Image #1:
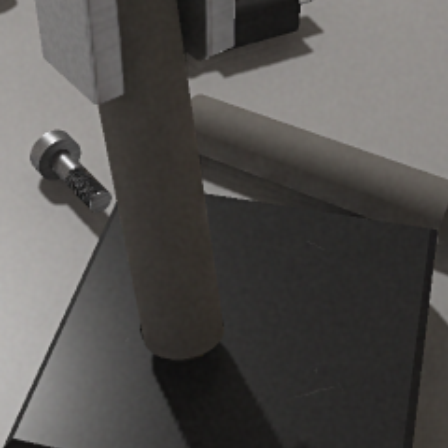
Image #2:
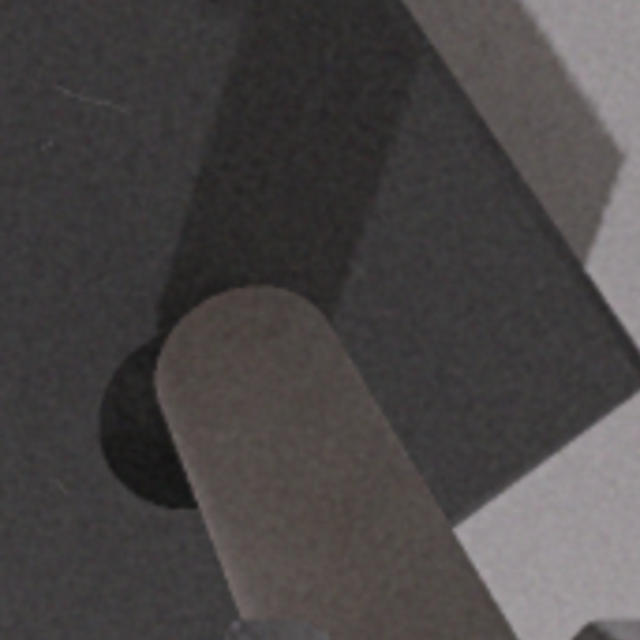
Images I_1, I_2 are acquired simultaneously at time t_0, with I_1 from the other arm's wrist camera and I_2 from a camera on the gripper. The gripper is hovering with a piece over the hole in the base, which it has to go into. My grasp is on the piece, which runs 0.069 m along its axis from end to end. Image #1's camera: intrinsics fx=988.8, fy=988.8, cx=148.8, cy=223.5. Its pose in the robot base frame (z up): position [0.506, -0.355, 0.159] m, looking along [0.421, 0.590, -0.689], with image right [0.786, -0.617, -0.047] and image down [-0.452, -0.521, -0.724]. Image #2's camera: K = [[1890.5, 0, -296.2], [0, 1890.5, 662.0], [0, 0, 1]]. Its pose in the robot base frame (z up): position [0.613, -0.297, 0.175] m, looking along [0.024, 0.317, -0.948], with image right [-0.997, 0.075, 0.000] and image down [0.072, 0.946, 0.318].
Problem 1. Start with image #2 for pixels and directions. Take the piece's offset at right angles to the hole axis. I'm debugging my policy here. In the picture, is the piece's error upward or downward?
Upward

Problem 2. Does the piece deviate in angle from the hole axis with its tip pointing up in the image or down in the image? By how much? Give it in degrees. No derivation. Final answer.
Up, 15°

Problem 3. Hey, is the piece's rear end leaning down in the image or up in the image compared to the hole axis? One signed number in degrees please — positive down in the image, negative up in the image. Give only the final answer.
15

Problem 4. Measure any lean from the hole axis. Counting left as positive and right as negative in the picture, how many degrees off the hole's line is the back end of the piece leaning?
2°
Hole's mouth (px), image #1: (181, 326)
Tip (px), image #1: (185, 343)
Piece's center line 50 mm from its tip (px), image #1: (138, 69)
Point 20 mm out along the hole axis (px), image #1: (178, 245)
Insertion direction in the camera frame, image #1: [0.05, 0.72, 0.69]
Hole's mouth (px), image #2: (190, 419)
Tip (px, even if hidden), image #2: (241, 359)
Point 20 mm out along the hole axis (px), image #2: (260, 475)
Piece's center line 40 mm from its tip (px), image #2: (373, 633)
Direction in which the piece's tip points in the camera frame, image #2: [0.04, -0.54, 0.84]
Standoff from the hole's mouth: 2 mm
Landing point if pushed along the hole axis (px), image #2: (232, 354)
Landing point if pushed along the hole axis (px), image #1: (185, 352)

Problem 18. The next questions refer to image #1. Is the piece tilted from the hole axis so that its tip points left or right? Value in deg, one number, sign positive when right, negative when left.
6
